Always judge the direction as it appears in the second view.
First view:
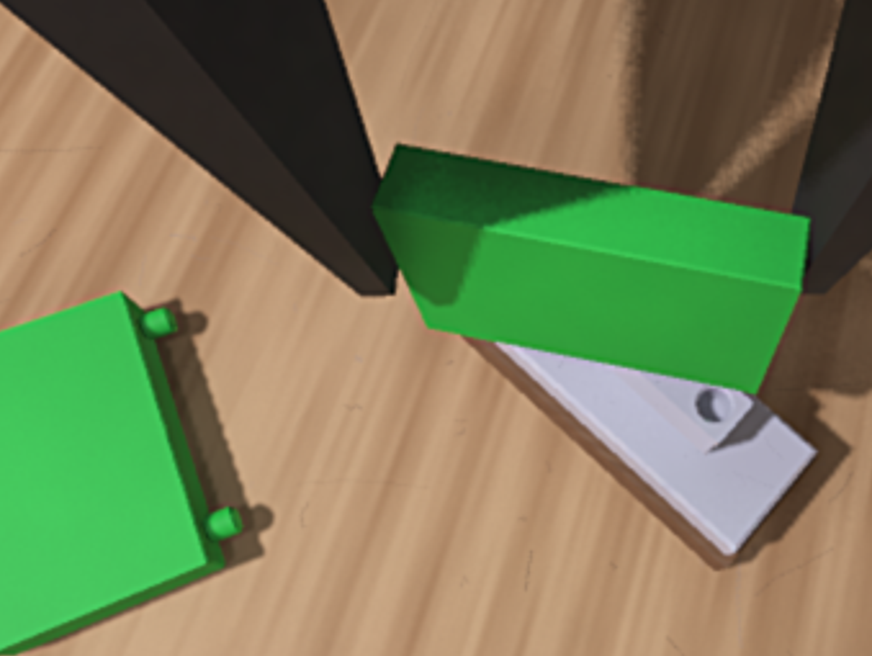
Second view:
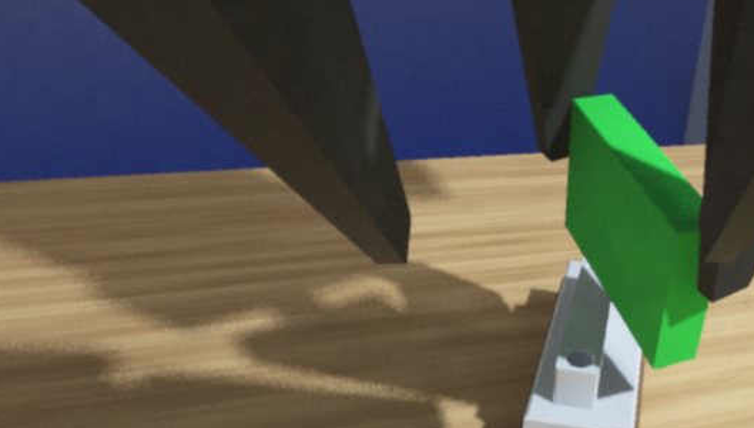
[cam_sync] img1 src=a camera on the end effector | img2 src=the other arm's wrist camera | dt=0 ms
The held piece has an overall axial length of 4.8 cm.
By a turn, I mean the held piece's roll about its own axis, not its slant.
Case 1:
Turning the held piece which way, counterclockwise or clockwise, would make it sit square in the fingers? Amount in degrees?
13 degrees counterclockwise
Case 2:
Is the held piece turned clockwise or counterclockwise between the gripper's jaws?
clockwise
